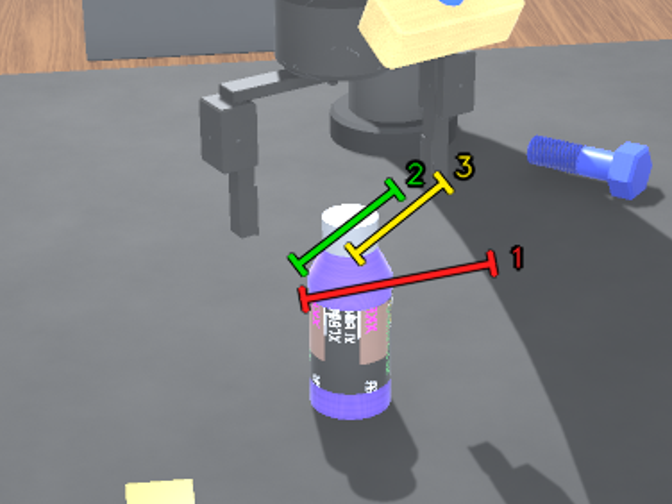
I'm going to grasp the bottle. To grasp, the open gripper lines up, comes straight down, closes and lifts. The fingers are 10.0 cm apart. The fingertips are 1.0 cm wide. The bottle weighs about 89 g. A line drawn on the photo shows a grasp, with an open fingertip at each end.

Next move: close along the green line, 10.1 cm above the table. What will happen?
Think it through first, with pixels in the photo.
Open fingertips: (297, 264) and (395, 189)
Way in: clear.
The fingers overlap it by 0.5 cm from their tips.
Width at the pads: 2.7 cm
Once gripped, the pads press on it head-on.
Weight: about 89 g
Center of mass: (350, 320), 0.1 cm horizontally from the middle of where it's gripped
The pads can hold that.
Answer: It's held firmly, and lifts cleanly.
